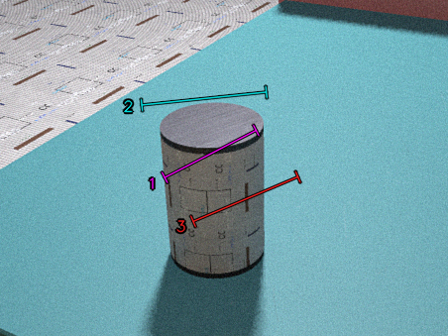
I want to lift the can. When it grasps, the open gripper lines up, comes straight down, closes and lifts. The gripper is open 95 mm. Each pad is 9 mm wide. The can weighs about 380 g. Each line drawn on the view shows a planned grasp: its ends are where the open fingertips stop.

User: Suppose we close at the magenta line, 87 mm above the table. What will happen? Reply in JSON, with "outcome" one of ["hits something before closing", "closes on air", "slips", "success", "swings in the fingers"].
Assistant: {"outcome": "success"}
